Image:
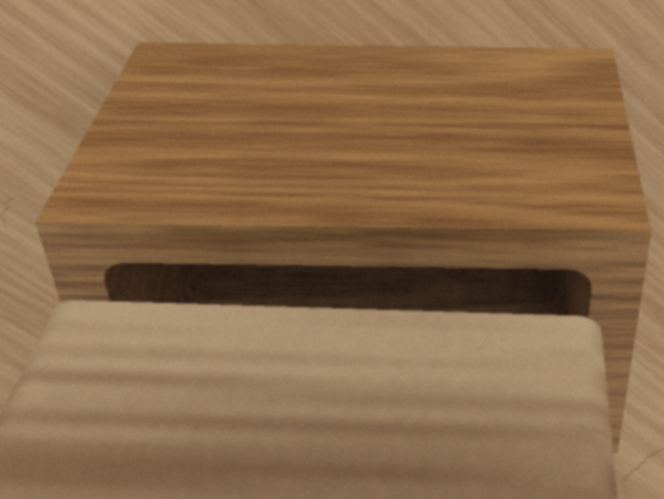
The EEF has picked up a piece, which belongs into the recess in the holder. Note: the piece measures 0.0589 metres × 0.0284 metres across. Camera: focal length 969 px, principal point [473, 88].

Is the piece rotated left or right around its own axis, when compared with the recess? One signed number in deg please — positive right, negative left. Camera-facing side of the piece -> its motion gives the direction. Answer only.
0

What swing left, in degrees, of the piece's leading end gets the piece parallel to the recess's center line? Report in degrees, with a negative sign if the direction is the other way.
1

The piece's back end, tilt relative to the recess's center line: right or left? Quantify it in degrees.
Left, 1 deg

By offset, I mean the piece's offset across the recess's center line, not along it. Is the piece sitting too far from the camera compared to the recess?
No

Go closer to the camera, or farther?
Farther.

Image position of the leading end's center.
[334, 394]

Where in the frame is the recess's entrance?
[353, 348]

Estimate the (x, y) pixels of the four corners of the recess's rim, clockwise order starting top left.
[98, 262], [593, 269], [576, 424], [142, 417]

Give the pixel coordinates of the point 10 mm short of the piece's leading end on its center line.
[319, 472]

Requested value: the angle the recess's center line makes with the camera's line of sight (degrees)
49 deg

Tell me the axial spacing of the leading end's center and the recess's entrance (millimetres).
13.2 mm

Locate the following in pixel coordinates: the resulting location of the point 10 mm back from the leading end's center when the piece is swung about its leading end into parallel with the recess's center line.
[321, 472]

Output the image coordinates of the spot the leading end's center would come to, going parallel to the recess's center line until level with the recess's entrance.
[347, 308]
